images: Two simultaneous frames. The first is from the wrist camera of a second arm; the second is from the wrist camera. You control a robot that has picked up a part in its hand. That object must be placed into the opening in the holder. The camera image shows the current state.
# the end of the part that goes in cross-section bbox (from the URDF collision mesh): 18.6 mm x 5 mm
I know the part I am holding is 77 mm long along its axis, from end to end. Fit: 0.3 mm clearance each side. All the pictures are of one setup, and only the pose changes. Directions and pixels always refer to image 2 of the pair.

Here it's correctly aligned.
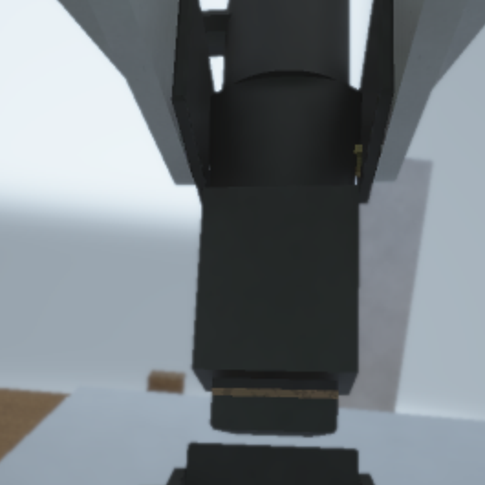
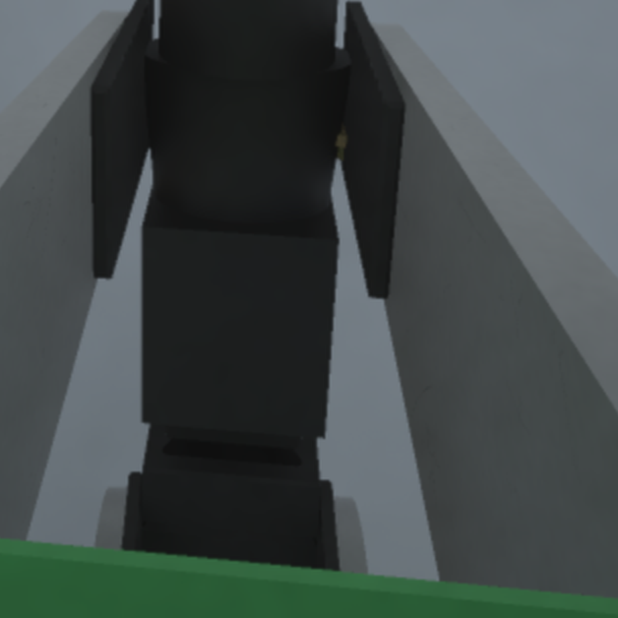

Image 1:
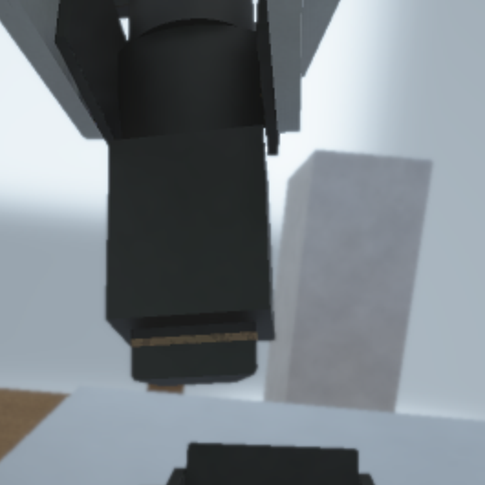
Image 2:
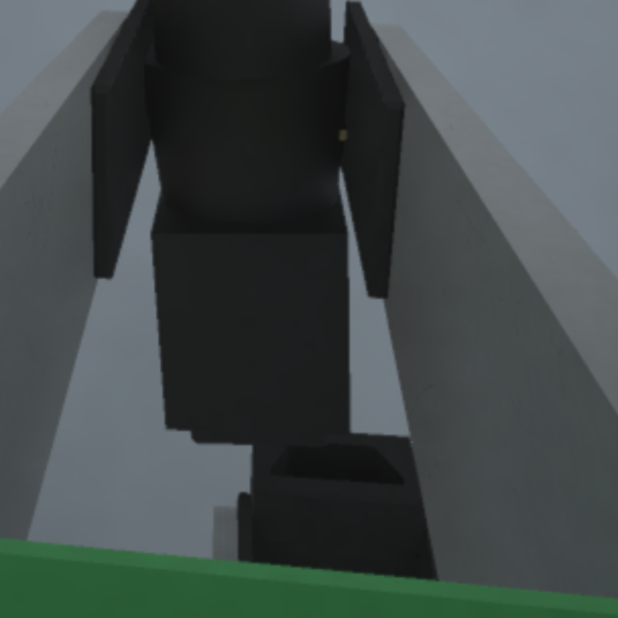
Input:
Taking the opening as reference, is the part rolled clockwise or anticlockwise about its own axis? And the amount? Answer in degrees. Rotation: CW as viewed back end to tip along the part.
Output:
1 degree clockwise

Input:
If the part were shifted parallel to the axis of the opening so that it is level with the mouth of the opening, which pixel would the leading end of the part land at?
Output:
(256, 482)

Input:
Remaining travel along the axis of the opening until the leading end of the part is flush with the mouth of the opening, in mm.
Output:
9.2 mm

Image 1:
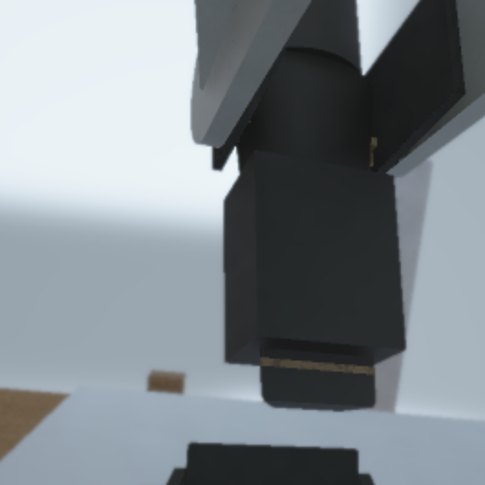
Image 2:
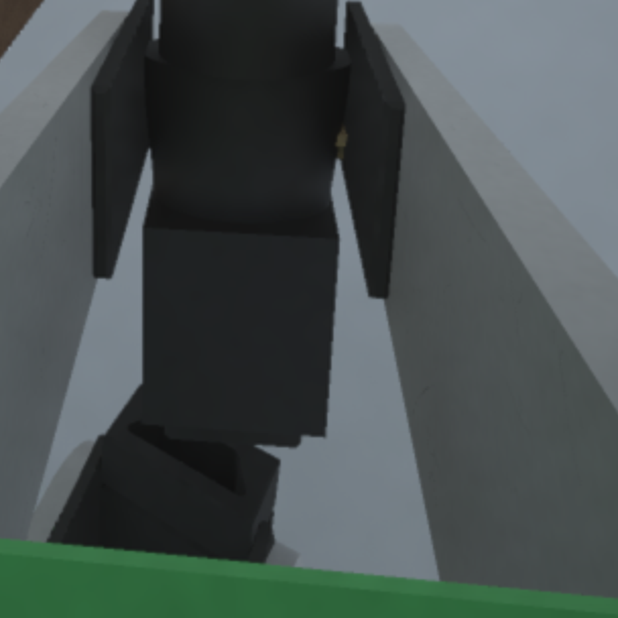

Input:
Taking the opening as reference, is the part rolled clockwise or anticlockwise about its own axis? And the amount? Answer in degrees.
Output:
24 degrees anticlockwise

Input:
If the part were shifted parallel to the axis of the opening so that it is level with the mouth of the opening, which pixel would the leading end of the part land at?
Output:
(229, 464)

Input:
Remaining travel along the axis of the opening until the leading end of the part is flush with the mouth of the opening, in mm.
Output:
6.7 mm

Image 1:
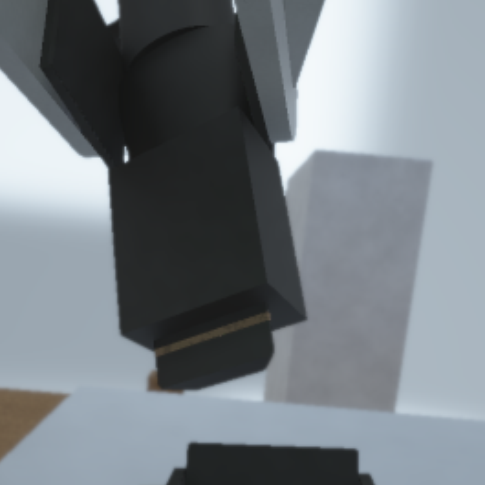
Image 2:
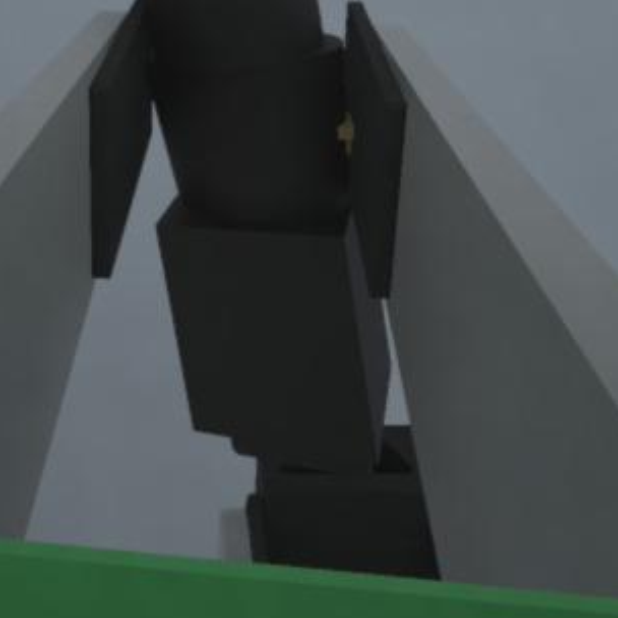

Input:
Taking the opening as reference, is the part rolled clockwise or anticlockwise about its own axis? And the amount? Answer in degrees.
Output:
21 degrees clockwise

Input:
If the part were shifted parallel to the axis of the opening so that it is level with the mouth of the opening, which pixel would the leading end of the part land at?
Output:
(300, 504)

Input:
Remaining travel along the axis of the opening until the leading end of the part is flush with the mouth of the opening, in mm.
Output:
9.1 mm

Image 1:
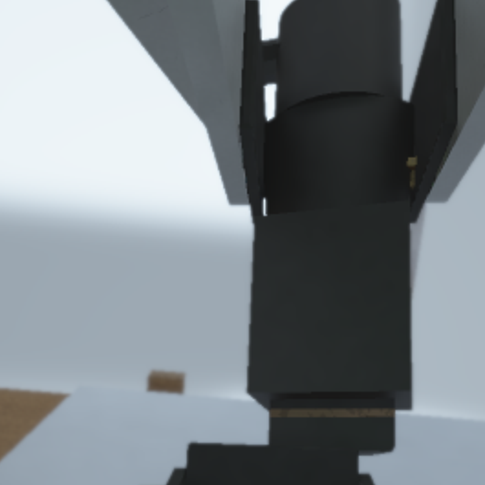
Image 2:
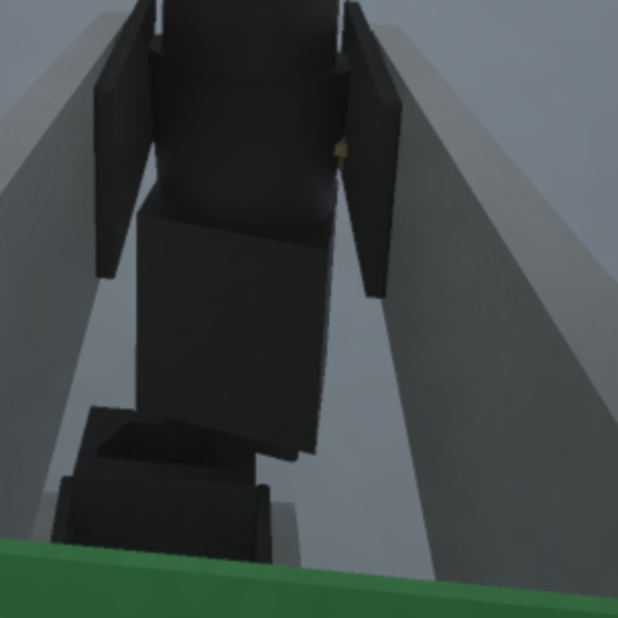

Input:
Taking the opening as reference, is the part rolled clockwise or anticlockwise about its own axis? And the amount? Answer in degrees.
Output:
11 degrees clockwise

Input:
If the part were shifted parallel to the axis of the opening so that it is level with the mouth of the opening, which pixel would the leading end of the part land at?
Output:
(233, 431)

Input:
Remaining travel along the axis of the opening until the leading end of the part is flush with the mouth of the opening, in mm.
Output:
0.1 mm

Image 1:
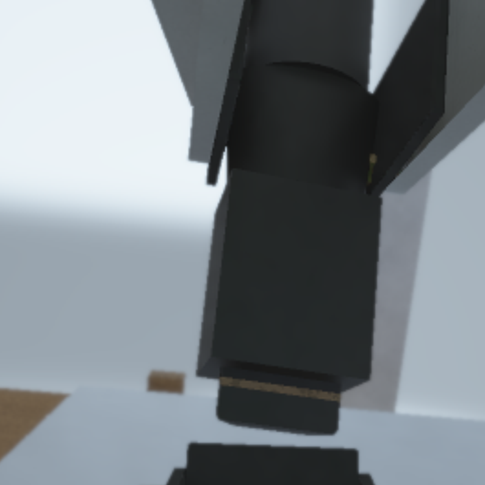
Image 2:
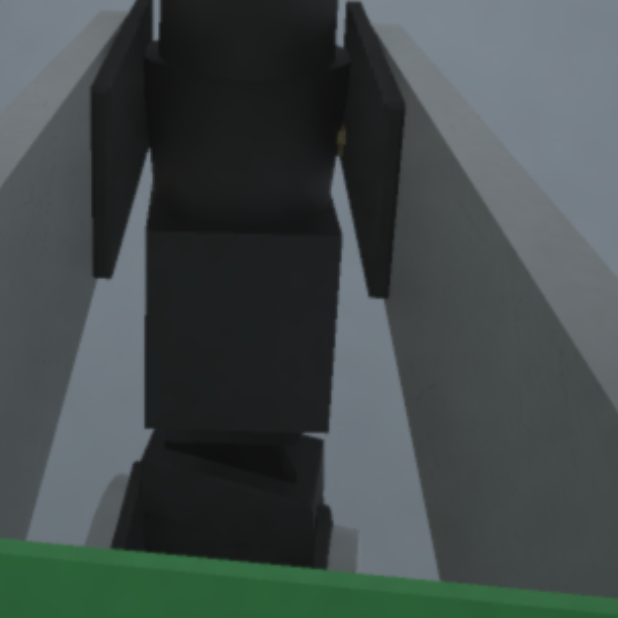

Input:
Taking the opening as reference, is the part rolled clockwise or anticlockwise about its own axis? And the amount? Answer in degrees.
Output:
17 degrees anticlockwise

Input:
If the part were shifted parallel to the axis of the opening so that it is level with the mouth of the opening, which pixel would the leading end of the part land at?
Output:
(233, 446)

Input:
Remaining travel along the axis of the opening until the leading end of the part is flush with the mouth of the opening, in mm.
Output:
3.1 mm
